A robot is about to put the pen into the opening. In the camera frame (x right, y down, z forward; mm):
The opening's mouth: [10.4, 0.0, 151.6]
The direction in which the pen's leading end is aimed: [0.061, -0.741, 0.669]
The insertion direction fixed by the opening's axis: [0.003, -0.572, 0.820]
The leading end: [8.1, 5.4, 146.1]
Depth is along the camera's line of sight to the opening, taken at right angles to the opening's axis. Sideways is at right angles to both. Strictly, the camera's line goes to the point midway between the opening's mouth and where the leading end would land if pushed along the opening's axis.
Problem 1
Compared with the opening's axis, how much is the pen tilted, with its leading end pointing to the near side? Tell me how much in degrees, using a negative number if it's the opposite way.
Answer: 13
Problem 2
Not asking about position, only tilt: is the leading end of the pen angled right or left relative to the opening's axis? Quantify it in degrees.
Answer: 5 degrees right
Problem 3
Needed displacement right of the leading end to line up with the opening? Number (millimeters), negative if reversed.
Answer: 2.4
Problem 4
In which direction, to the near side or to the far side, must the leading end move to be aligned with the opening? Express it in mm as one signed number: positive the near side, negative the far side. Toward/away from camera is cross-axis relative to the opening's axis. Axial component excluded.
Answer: 1.0
